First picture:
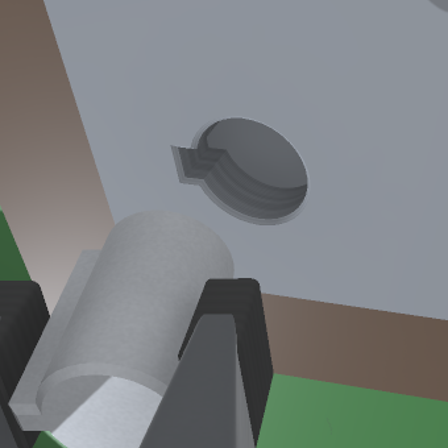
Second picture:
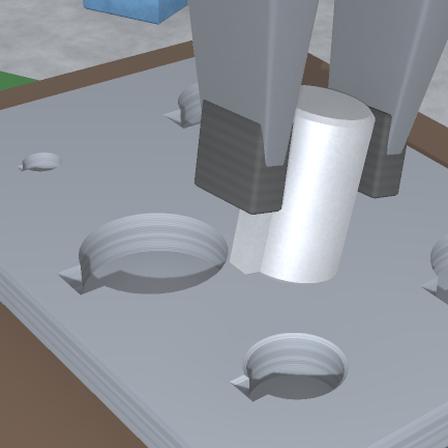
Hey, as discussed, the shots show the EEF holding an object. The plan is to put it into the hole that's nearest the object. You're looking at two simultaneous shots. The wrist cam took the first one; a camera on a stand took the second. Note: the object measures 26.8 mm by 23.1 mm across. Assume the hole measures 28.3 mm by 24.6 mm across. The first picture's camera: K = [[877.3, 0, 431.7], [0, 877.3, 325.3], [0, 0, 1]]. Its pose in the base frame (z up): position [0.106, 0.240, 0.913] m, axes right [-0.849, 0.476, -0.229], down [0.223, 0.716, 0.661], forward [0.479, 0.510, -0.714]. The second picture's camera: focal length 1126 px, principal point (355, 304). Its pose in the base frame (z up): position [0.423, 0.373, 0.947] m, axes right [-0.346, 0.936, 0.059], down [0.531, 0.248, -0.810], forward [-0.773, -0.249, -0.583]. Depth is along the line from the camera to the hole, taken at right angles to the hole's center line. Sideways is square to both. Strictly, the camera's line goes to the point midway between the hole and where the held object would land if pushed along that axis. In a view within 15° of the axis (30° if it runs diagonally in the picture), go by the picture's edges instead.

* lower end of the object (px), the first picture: (171, 258)
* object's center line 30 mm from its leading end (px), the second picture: (315, 143)
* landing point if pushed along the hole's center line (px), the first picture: (237, 168)
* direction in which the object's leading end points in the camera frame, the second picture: [-0.23, 0.87, 0.44]
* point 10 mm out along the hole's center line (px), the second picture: (296, 332)
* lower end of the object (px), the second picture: (287, 263)
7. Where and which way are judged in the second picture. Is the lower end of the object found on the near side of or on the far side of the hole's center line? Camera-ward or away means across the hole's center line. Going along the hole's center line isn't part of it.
near side
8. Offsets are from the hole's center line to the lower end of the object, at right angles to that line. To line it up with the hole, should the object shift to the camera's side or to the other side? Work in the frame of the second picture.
the other side
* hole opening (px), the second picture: (295, 364)
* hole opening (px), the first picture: (250, 173)
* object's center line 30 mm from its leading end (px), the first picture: (129, 376)
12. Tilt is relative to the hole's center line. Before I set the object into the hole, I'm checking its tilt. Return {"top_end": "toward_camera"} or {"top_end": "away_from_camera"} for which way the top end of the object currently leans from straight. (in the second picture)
{"top_end": "away_from_camera"}
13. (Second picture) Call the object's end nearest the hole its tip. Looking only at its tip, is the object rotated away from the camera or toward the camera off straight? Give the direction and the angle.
Toward the camera, 8°
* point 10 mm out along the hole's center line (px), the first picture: (231, 200)
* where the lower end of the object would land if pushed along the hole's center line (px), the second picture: (284, 367)
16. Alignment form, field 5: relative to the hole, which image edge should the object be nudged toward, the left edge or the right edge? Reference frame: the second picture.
Right edge
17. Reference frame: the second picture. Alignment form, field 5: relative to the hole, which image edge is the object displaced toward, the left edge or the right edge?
Left edge
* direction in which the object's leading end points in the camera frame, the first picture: [0.00, -0.68, 0.73]
